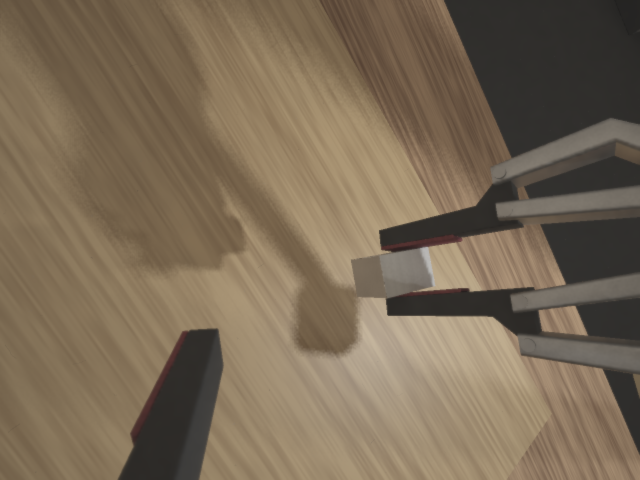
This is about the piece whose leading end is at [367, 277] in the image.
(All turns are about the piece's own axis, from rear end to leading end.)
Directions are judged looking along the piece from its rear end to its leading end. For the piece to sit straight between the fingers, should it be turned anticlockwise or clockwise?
clockwise
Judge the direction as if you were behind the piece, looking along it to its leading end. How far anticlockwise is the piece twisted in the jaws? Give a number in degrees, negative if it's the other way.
4
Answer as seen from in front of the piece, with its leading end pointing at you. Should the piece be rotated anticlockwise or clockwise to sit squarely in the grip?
anticlockwise
